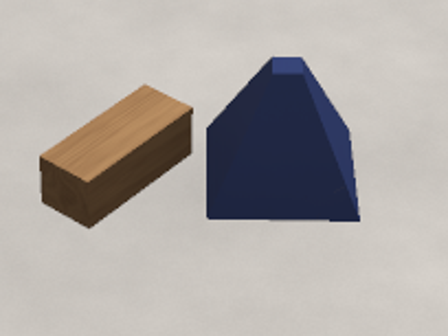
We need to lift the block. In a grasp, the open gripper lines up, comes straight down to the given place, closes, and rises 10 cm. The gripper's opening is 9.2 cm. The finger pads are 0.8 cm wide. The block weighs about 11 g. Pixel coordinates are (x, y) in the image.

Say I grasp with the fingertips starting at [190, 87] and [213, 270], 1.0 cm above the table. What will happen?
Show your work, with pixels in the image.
Way in: clear.
The fingers overlap it by 0.9 cm from their tips.
They only catch its edge, so the first finger pushes it aside.
Answer: A finger catches its edge, and pushes it aside.
